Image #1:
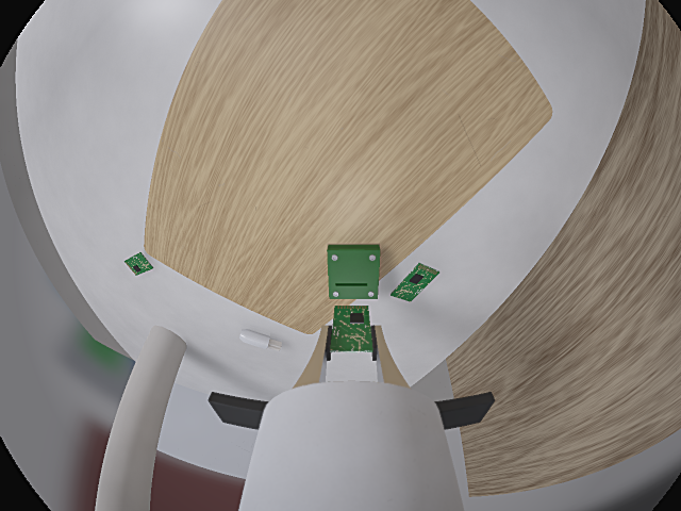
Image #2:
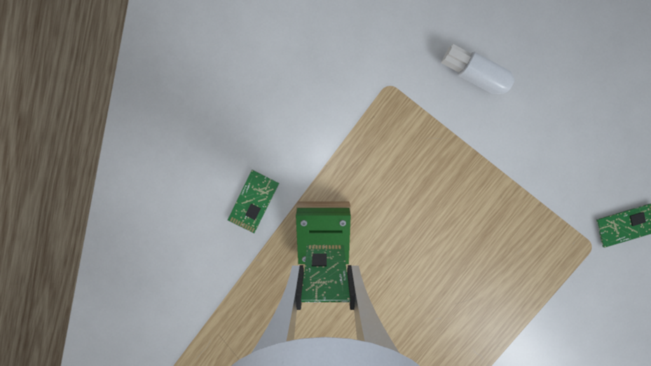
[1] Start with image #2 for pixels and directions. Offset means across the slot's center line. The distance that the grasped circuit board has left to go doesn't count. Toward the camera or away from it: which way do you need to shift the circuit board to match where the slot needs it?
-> Away

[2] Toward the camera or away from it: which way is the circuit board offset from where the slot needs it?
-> Toward

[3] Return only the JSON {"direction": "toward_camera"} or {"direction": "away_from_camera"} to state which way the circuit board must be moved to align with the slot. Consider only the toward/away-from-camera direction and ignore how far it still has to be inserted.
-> {"direction": "away_from_camera"}
